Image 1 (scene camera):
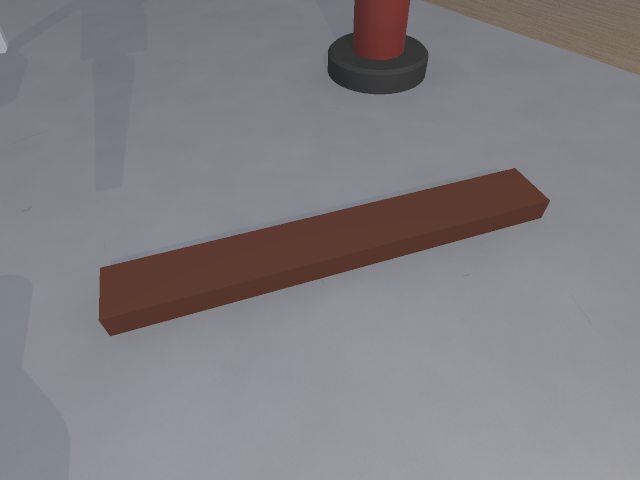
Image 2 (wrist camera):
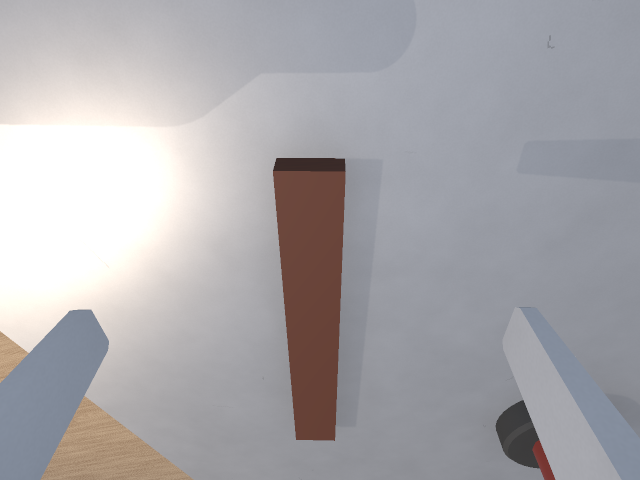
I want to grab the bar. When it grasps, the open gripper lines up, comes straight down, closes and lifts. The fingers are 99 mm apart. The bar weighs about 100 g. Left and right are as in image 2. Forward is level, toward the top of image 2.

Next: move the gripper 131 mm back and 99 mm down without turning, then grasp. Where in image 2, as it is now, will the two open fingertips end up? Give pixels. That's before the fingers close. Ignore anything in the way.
(241, 341) and (391, 341)

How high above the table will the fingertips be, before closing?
9 mm

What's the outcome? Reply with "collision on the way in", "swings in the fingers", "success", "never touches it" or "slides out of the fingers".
success
